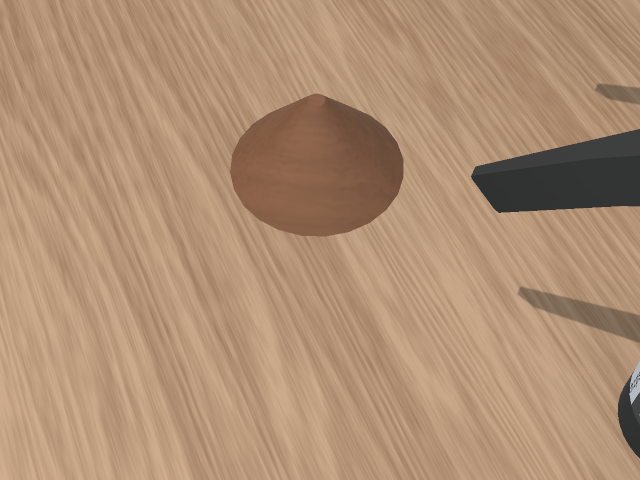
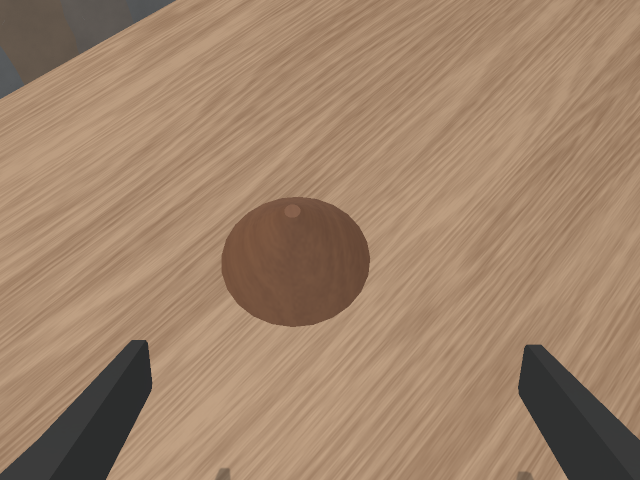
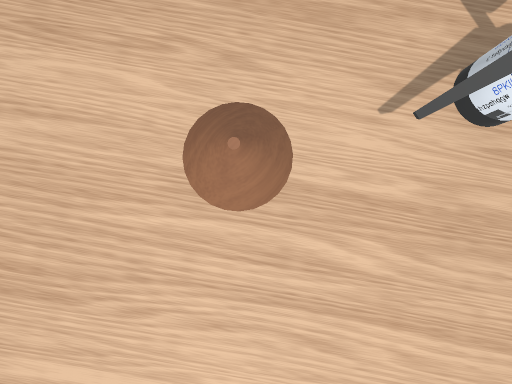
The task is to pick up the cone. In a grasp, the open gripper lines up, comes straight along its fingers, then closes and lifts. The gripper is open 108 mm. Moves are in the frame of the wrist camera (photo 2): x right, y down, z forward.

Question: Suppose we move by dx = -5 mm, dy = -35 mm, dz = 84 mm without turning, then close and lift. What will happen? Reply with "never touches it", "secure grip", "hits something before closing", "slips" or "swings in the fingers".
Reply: slips

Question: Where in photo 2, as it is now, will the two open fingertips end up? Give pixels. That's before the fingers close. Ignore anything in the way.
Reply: (201, 241) and (436, 244)

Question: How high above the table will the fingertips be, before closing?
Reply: 16 mm

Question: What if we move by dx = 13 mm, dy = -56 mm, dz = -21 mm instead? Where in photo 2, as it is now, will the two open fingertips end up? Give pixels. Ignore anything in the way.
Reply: (173, 159) and (608, 164)

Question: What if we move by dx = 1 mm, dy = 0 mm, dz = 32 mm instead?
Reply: (182, 341) and (486, 344)

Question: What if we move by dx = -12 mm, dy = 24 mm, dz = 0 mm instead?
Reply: (110, 444) and (481, 448)
